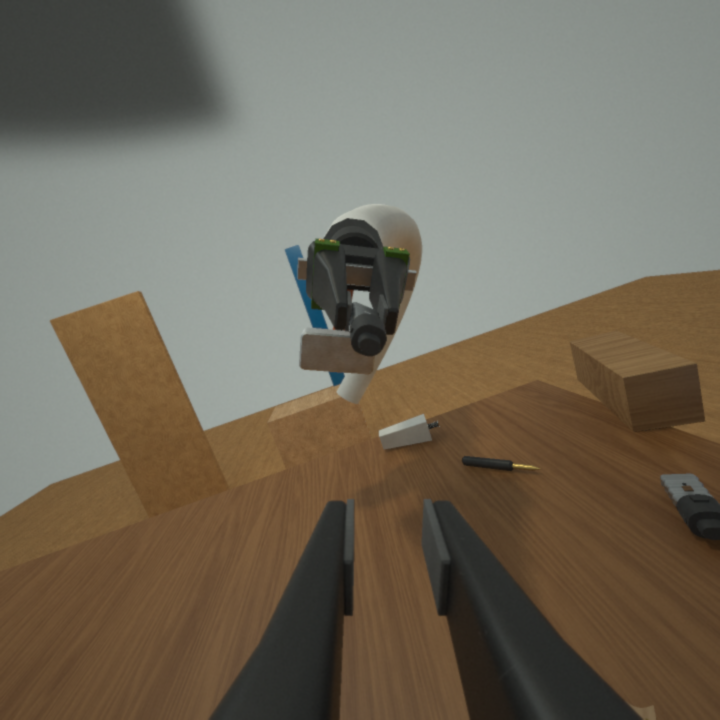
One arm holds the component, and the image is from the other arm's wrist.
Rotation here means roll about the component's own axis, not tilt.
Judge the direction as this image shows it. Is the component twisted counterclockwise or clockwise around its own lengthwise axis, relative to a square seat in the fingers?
clockwise
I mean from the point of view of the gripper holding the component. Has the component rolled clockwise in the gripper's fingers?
no
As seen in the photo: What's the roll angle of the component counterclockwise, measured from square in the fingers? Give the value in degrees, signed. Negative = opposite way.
-17
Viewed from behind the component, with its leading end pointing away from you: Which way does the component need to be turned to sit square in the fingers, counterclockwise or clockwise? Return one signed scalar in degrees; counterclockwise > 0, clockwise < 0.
-17
